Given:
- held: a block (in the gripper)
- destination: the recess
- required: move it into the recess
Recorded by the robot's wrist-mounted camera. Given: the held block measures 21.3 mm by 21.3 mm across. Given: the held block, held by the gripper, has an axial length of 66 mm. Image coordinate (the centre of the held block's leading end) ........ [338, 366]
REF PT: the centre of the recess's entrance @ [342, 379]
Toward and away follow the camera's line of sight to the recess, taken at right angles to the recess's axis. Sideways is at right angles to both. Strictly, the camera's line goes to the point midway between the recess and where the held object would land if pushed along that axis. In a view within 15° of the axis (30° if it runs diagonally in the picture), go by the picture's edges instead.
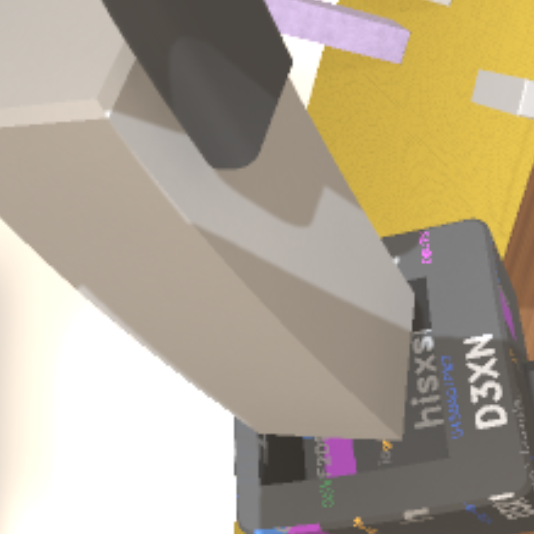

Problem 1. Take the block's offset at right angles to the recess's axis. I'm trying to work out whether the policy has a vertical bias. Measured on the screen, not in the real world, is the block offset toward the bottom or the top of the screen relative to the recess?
Top
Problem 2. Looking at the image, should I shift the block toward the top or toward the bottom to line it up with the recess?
Shift it toward the bottom of the image.
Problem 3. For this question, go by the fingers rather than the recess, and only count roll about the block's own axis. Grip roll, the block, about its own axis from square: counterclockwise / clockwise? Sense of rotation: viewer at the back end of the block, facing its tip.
Counterclockwise
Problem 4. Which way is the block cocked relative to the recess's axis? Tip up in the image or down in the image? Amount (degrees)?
0°
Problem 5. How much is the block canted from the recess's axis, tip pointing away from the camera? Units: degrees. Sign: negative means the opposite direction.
0
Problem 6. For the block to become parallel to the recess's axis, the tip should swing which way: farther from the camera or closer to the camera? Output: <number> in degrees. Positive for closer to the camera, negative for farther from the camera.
0
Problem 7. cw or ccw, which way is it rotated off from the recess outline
cw
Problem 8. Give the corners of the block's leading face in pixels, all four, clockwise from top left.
[288, 304], [410, 303], [398, 435], [268, 429]
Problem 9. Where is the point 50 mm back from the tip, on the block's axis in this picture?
[145, 141]
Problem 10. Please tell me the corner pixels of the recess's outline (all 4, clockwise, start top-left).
[256, 309], [426, 276], [449, 457], [259, 486]
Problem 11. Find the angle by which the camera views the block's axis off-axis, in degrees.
32°
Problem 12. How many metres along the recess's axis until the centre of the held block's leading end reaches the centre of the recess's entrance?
0.0023 m
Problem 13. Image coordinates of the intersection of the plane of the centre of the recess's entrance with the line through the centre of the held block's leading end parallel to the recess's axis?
[345, 373]
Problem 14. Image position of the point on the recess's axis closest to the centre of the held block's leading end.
[336, 373]
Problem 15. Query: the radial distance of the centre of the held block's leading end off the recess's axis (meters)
0.0010 m
